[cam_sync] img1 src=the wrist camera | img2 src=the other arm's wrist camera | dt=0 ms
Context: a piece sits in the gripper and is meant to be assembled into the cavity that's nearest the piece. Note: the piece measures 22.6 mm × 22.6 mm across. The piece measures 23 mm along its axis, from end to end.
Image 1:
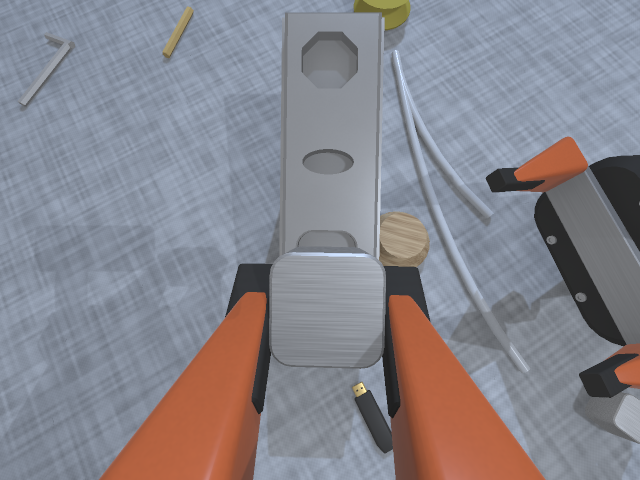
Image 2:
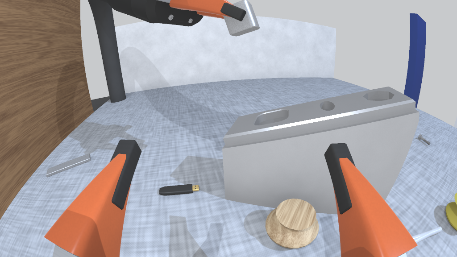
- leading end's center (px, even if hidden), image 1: (327,289)
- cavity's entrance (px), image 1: (326,261)
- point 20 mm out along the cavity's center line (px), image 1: (326,265)
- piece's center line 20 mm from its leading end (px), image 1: (327,307)
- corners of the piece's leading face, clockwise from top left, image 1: (287,248), (368,249), (367,329), (286,327)
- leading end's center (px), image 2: (245,31)
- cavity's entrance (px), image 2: (271,116)
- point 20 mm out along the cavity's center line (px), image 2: (265,94)
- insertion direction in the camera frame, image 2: [0.32, 0.90, 0.31]
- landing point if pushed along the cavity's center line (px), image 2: (271,116)
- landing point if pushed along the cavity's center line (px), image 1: (327,260)
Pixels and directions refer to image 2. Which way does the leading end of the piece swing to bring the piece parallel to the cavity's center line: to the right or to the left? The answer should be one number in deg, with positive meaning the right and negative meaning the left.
0.0
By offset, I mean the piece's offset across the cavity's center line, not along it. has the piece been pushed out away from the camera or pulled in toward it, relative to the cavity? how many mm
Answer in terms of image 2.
pulled in toward the camera, 1 mm
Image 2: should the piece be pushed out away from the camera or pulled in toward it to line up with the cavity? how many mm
pushed out away from the camera, 1 mm
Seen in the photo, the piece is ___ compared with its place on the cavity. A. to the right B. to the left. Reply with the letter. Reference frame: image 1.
A
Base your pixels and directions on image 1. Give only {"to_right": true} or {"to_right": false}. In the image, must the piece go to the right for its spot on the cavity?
{"to_right": false}
